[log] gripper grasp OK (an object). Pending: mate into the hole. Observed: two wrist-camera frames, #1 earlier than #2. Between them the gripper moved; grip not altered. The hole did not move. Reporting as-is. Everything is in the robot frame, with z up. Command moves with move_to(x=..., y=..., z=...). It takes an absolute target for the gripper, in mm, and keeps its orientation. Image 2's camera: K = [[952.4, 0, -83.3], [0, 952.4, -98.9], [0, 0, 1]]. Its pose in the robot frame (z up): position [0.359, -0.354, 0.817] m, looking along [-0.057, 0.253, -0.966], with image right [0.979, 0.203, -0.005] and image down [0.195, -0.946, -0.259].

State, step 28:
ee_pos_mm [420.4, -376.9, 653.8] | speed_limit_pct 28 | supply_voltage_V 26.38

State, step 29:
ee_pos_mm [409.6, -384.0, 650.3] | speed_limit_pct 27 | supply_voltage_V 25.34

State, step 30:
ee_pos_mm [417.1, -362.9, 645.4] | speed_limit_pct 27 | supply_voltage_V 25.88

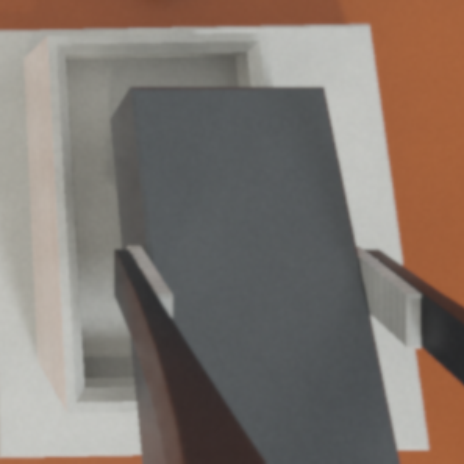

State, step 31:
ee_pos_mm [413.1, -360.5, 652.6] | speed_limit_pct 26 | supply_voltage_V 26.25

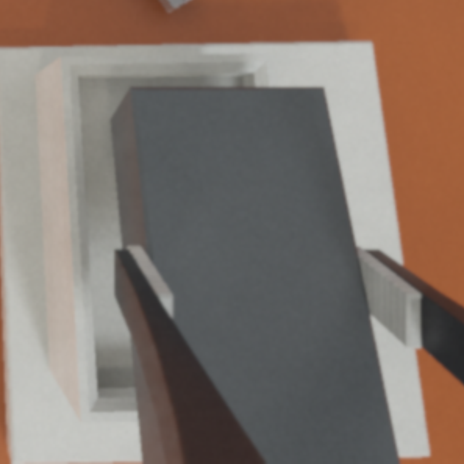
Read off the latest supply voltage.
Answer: 26.25 V
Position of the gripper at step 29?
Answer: [409.6, -384.0, 650.3]
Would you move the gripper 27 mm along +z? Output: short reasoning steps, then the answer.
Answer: Now at [413.1, -360.5, 652.6]
Move by [0.0, 0.0, 27.0]
x: 413.1 + 0.0 = 413.1
y: -360.5 + 0.0 = -360.5
z: 652.6 + 27.0 = 679.6
Final answer: move_to(x=413.1, y=-360.5, z=679.6)
